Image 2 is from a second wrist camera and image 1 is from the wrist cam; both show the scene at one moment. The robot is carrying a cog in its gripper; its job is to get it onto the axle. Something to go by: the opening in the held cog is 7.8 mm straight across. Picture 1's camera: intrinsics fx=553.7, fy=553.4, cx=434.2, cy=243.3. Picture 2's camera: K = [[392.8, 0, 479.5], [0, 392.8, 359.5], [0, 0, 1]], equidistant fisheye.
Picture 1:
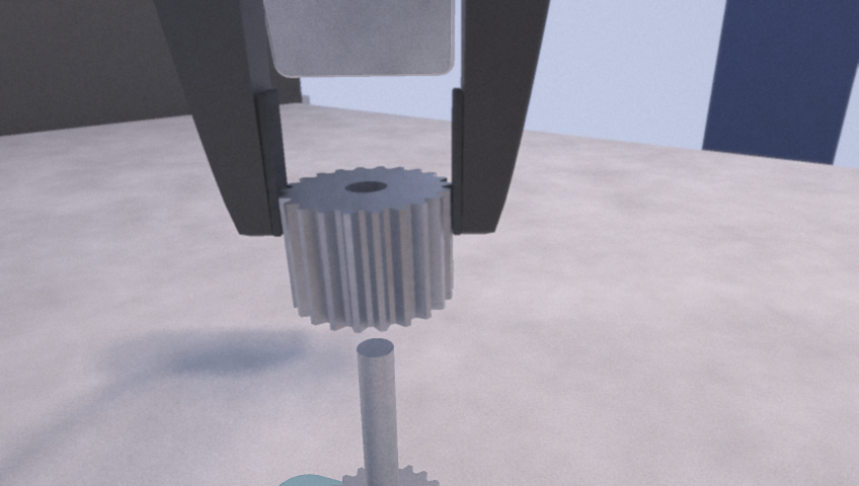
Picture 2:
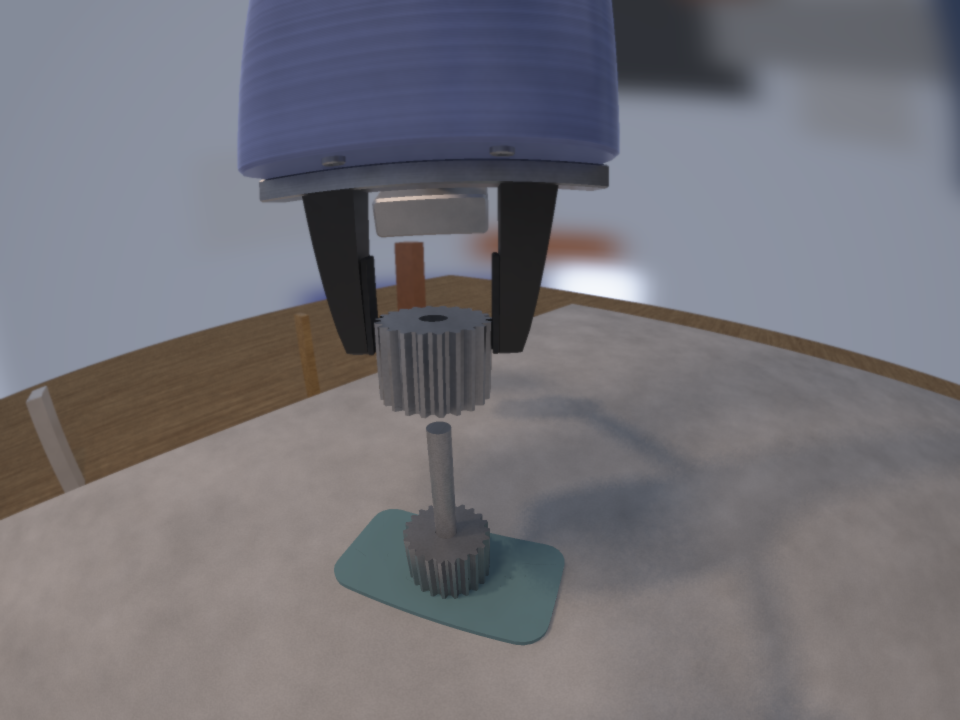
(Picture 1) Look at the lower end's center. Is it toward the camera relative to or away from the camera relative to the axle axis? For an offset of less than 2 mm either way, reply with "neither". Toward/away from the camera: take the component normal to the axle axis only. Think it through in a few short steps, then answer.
Picture 1: lower end at (374, 291), axle at (375, 347)
Picture 2: lower end at (435, 392), axle at (438, 427)
Let g be the gap along the axis, d the offset away from picture 1's camera, and s the offset to the right in picture 1
s ≈ 0.3 mm
In picture 1 it looks 10.9 mm out along the axis: 0.86 g + 0.52 d = 10.9
In picture 2 it looks 10.2 mm out along the axis: 0.86 g - 0.51 d = 10.2
Solving: g = 12.3 mm, d = 0.7 mm
Final answer: neither

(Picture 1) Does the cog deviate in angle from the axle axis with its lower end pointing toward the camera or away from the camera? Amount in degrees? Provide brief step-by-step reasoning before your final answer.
If it were straight, the cog would be seen about 64° from end-on
It's seen about 64° from end-on
Its tail end leans 64 - 64 = 0°
Final answer: 0°
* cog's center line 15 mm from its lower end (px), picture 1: (368, 220)
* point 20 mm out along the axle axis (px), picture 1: (370, 257)
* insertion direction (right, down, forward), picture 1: [0.01, 0.93, 0.35]
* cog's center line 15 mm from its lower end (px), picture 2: (433, 341)
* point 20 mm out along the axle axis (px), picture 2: (435, 365)
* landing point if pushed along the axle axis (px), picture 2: (437, 429)
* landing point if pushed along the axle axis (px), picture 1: (376, 345)
